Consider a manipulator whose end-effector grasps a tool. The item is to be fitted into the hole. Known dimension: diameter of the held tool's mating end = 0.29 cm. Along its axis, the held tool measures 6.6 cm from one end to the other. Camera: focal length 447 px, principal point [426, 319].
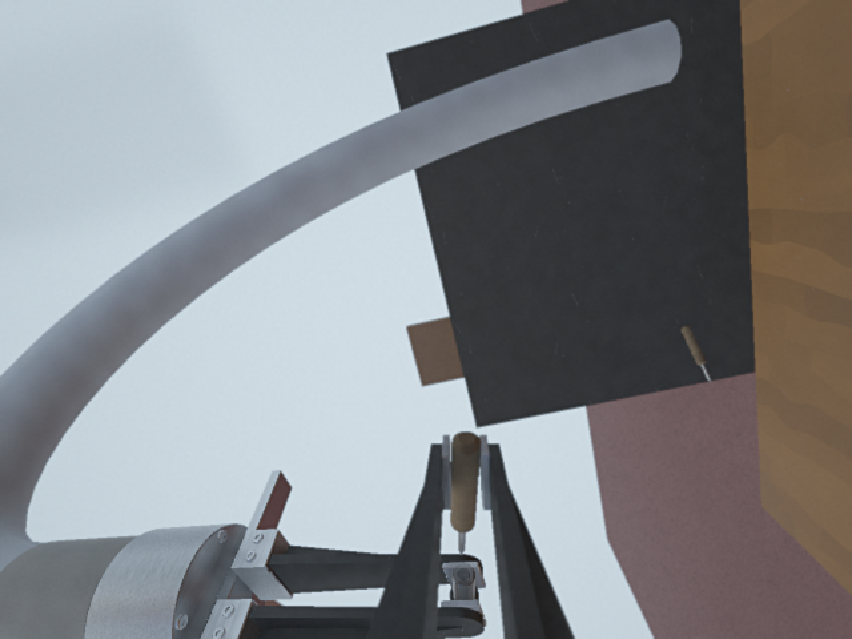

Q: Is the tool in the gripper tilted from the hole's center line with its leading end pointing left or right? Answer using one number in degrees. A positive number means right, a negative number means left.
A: -3

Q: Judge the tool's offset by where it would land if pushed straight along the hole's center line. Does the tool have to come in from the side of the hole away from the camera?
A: Yes
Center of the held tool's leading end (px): [461, 554]
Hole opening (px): [463, 574]
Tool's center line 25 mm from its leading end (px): [462, 517]
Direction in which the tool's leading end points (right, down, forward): [0.02, 0.82, 0.57]
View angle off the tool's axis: 28°
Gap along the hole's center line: 1.7 mm
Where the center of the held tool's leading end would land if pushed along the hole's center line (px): [461, 556]
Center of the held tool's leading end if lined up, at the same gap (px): [463, 571]
